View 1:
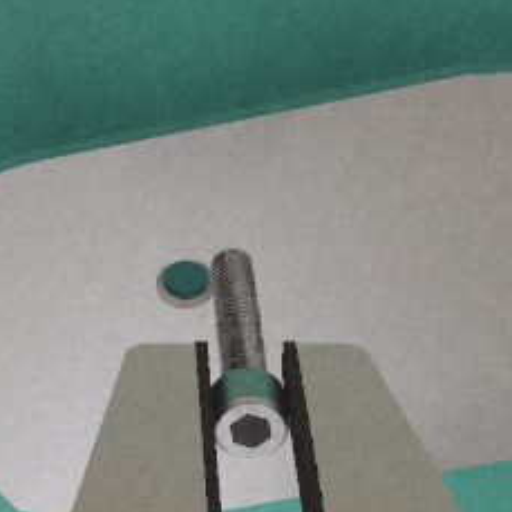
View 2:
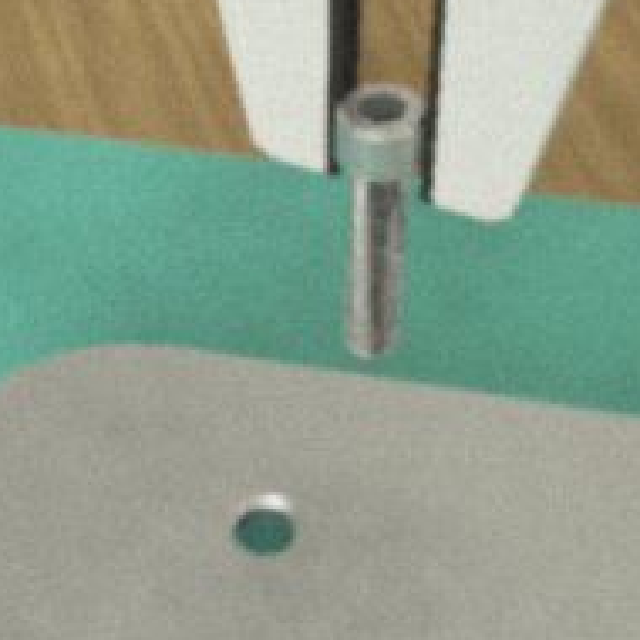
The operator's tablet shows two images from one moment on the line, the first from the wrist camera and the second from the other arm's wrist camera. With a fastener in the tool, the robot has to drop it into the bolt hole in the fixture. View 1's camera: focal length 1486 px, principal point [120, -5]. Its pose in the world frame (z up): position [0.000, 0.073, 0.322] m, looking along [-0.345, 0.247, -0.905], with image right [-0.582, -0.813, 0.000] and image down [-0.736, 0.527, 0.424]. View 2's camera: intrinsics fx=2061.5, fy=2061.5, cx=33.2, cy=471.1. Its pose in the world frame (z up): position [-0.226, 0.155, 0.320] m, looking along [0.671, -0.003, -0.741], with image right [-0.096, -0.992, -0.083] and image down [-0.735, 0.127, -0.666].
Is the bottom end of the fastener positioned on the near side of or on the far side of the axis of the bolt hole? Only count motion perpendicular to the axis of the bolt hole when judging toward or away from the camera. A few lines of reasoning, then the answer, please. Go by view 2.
View 2: leading end at [370, 340], bolt hole at [265, 524]
View 1: leading end at [231, 264], bolt hole at [186, 284]
Let g be the gap along the axis, d the offset away from view 2's camera, and s the offset to the right in view 2
s ≈ 9.5 mm
In view 2 it looks 17.5 mm out along the axis: 0.65 g + 0.76 d - 0.03 s = 17.5
In view 1 it looks -1.9 mm out along the axis: 0.59 g - 0.76 d - 0.27 s = -1.9
Solving: g = 14.9 mm, d = 10.7 mm
=> Far side
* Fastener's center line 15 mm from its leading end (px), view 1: [241, 348]
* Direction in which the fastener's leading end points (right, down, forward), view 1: [0.00, -0.42, 0.91]
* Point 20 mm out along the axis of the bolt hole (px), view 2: [265, 381]
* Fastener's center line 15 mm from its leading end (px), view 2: [376, 221]
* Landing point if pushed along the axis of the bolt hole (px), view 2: [364, 446]
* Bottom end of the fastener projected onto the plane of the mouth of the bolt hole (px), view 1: [223, 194]
